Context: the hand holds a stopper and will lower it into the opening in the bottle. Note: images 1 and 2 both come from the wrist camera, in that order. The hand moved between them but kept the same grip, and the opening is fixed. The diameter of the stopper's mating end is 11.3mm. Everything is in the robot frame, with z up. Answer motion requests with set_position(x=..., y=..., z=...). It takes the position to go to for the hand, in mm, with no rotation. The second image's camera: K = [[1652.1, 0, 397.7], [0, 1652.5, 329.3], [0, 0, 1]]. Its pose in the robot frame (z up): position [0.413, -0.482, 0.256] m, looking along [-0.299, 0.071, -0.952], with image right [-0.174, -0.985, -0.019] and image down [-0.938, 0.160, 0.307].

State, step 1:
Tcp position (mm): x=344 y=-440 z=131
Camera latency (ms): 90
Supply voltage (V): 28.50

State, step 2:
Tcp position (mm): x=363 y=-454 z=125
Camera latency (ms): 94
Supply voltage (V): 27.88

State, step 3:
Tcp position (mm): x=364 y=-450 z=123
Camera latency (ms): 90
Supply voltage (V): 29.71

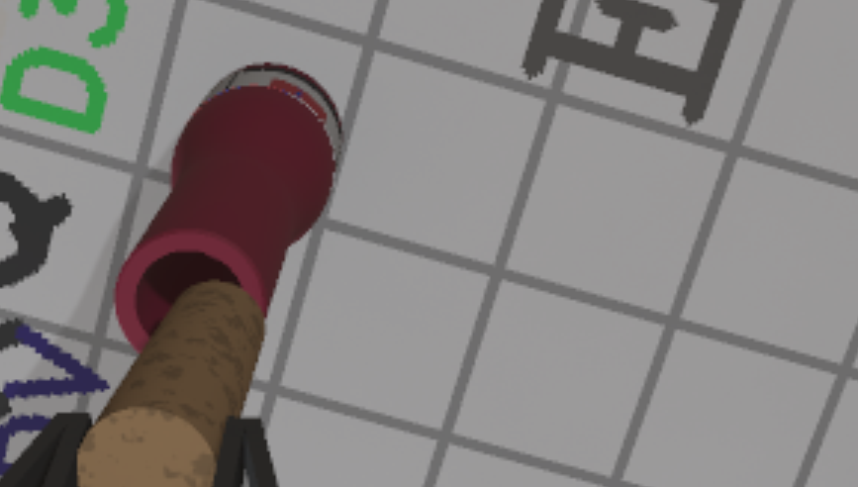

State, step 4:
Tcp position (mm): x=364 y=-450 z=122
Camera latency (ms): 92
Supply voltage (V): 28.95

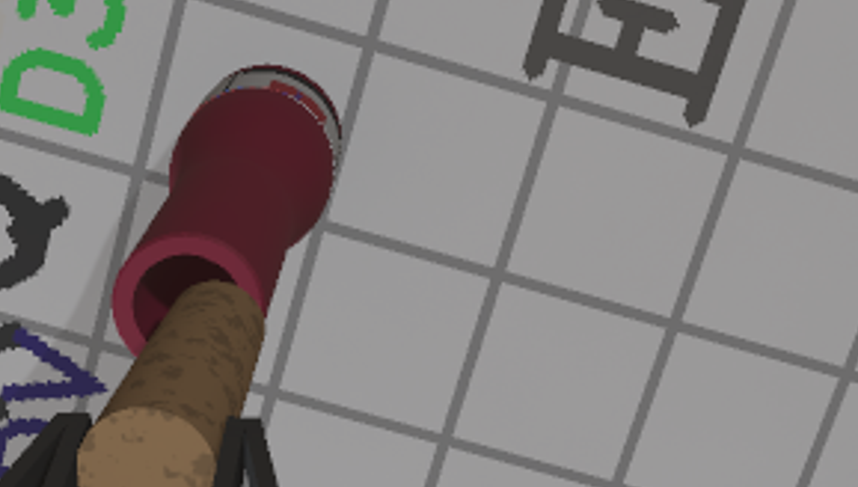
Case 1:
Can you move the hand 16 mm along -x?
set_position(x=348, y=-450, z=122)

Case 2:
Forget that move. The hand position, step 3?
x=364 y=-450 z=123
